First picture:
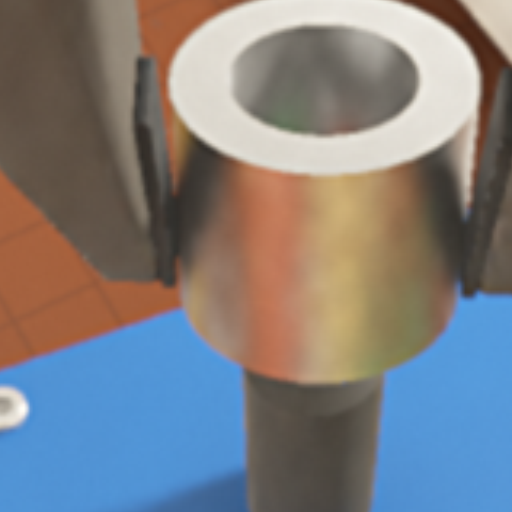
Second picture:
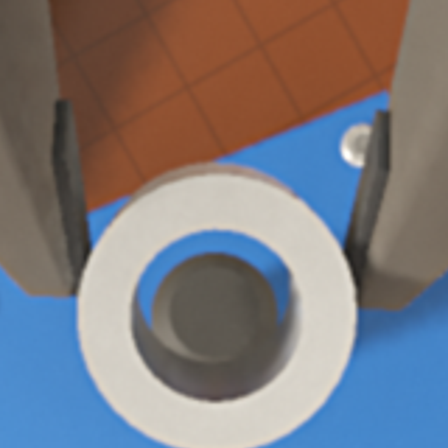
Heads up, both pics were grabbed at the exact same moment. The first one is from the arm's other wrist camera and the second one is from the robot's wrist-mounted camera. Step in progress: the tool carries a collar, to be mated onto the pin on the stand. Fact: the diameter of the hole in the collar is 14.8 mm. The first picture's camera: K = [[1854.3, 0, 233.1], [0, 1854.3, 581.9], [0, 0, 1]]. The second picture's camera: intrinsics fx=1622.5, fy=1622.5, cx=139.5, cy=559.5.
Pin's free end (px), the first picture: (314,340)
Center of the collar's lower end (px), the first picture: (319,289)
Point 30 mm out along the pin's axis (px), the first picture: (320,133)
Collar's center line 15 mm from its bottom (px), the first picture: (322,144)
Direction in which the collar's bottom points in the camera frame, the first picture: [0.02, 0.65, 0.76]
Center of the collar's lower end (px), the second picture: (213,287)
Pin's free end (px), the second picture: (214,312)
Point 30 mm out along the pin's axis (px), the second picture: (219,258)
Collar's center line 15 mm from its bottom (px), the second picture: (215,307)
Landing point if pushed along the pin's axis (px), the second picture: (212,303)
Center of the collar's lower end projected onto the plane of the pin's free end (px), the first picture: (317,349)
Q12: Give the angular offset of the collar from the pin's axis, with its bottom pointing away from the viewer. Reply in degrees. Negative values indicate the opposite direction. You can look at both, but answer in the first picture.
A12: -17
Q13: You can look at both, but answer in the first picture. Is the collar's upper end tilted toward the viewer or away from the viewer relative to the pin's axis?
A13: Away
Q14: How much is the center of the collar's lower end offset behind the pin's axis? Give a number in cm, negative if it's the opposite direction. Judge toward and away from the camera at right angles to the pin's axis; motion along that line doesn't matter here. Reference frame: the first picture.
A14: -0.10
